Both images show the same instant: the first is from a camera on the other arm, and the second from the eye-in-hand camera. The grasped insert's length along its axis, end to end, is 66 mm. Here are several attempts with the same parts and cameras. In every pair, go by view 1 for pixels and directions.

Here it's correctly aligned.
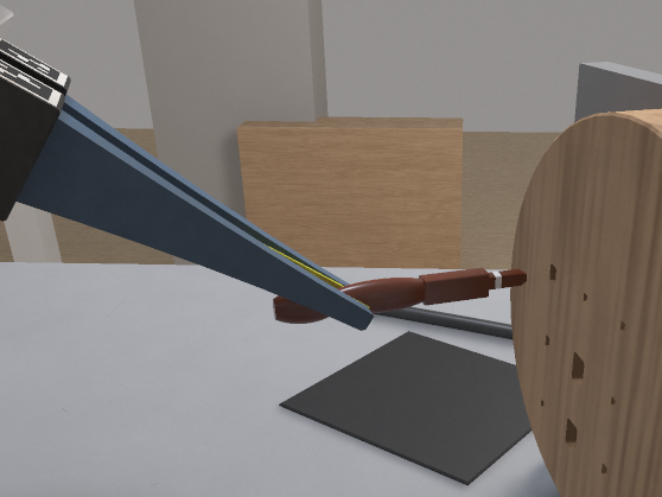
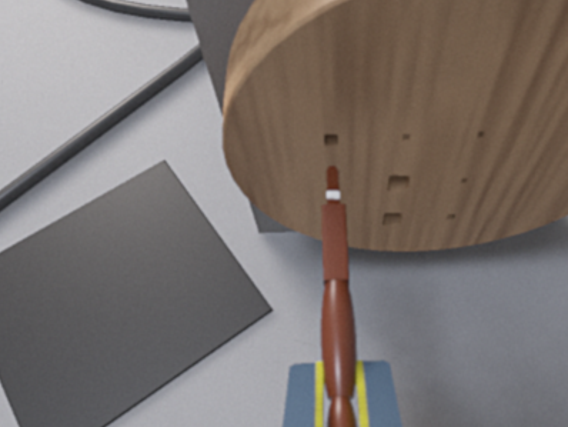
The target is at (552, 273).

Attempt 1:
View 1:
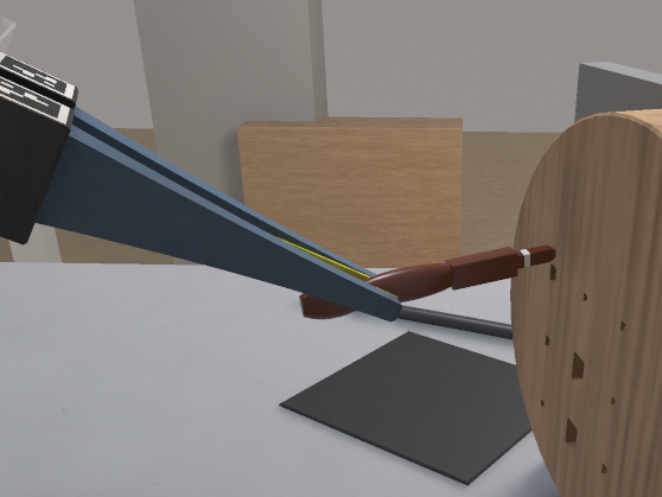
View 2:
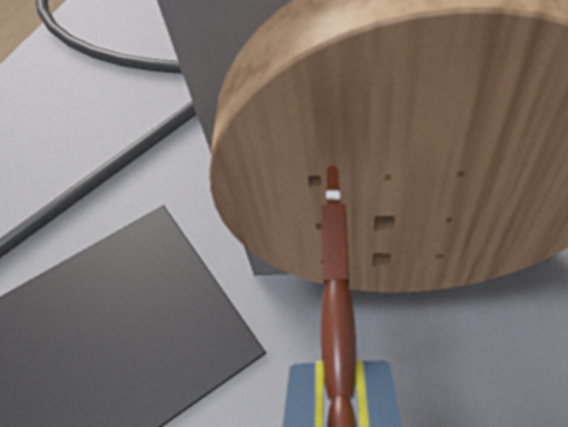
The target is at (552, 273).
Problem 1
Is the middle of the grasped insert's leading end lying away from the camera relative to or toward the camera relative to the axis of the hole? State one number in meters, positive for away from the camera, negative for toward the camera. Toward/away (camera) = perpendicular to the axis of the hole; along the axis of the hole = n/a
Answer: -0.0070

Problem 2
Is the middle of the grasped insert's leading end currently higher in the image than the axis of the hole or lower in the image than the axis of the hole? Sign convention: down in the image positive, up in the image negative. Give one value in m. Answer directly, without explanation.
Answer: -0.0053

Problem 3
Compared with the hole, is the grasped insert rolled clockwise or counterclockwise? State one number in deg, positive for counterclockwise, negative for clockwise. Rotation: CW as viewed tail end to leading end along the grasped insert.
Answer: -1

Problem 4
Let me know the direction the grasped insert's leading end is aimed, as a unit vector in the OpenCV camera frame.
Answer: [0.94, -0.23, 0.24]

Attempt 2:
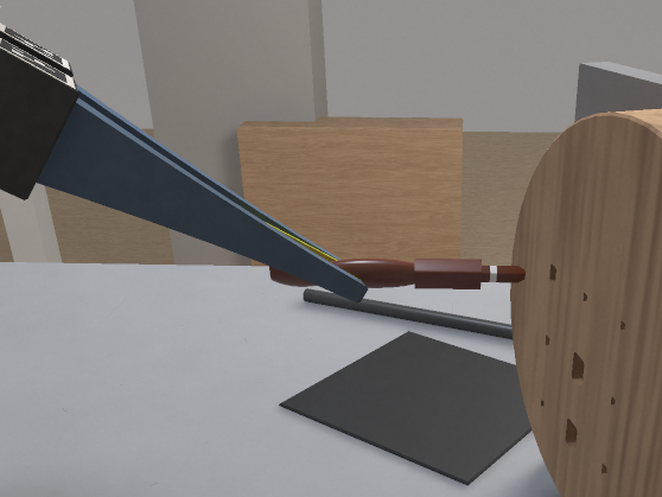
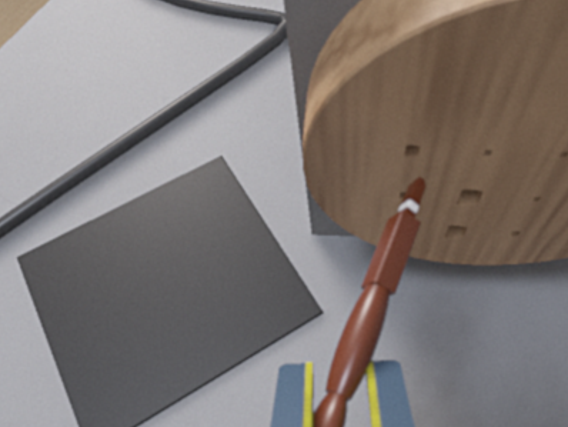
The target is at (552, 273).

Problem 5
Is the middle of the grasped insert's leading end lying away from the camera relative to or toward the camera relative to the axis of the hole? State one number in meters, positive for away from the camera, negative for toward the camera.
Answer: -0.0017

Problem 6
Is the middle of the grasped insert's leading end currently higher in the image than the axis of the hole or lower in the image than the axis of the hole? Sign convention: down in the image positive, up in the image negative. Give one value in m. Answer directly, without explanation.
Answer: -0.0006

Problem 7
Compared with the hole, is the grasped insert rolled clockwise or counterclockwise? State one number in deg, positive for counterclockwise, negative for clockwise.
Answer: -26

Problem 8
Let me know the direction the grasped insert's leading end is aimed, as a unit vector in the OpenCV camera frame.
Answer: [1.00, 0.01, 0.00]

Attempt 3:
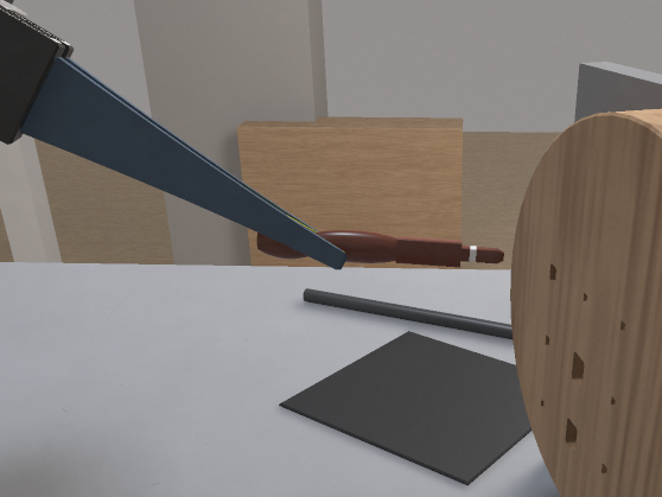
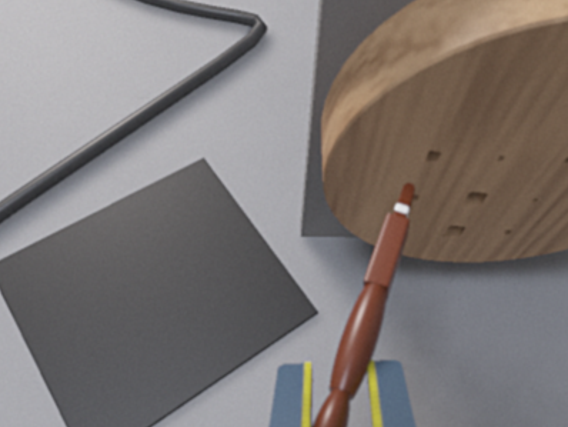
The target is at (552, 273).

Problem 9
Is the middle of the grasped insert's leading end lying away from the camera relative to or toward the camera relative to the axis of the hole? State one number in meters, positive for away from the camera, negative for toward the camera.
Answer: 0.0058

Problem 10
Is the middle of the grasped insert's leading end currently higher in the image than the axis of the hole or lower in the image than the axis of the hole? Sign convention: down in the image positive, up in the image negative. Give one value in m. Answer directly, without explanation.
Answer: -0.0060

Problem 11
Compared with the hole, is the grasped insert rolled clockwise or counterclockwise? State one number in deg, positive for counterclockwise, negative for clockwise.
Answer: 9

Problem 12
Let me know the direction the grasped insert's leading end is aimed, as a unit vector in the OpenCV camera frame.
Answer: [1.00, 0.07, -0.01]

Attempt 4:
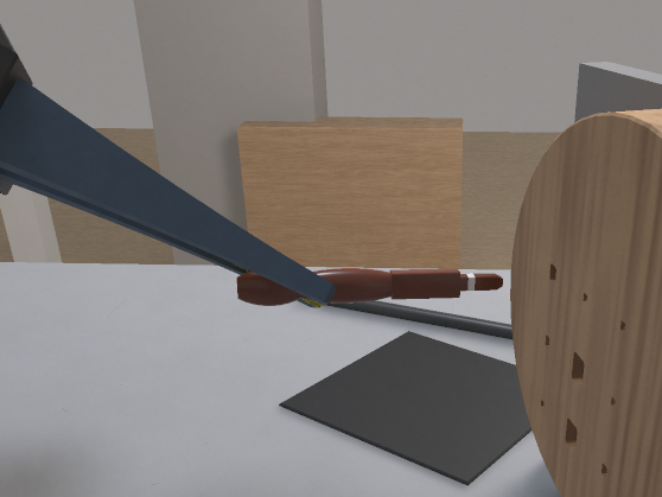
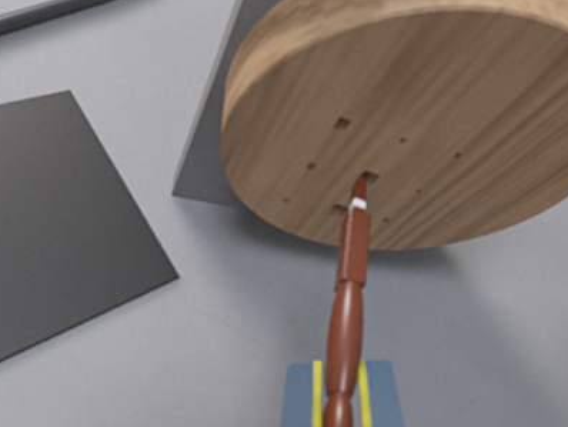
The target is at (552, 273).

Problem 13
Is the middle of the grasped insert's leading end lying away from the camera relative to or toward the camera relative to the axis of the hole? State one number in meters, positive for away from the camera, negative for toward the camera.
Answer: -0.0037

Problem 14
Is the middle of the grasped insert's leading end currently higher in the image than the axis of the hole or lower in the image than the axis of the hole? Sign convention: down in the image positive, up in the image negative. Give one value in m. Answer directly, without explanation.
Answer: 0.0005

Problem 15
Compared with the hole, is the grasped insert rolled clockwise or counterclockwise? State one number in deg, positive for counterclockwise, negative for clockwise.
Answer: 9

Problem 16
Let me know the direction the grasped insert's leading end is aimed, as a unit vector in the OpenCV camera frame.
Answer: [0.99, -0.04, 0.16]

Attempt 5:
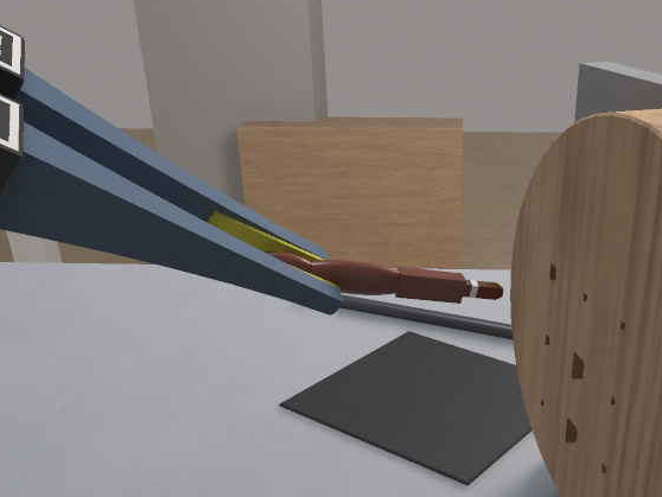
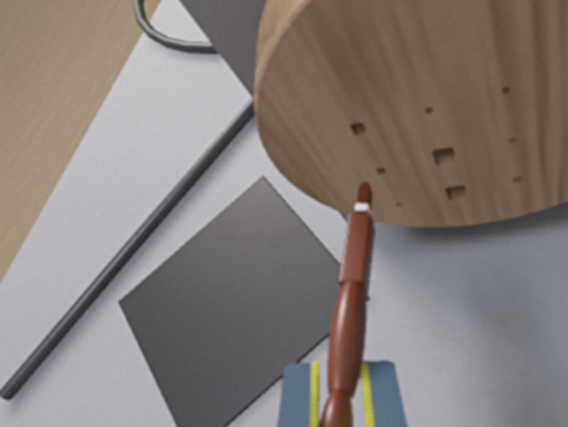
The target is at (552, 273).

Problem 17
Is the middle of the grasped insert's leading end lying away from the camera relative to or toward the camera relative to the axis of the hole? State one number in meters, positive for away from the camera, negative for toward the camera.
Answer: 0.0014

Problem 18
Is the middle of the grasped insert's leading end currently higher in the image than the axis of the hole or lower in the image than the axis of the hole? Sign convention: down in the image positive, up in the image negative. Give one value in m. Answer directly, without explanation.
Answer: 0.0032

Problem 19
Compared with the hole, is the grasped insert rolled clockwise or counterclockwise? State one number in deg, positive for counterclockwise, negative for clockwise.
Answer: -6

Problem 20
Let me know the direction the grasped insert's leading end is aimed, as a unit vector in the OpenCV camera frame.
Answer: [0.96, 0.06, 0.29]
